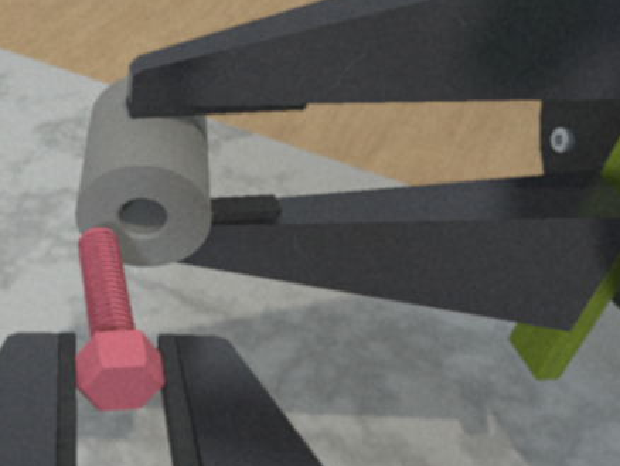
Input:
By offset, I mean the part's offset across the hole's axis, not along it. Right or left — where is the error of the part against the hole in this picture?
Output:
Left
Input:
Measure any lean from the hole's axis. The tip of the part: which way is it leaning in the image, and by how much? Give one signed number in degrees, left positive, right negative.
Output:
11°
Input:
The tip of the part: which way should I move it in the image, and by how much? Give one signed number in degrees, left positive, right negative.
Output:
-11°
